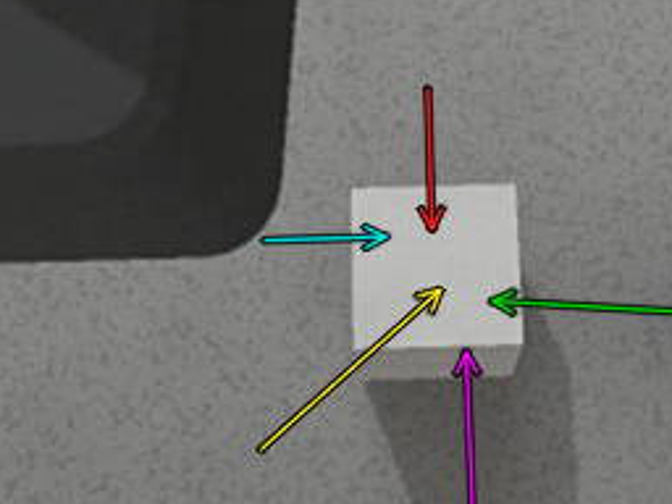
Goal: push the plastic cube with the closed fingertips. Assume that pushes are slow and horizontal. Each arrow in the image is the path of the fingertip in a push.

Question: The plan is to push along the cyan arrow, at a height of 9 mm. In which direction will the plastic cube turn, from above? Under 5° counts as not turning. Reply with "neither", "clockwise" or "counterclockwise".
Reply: clockwise
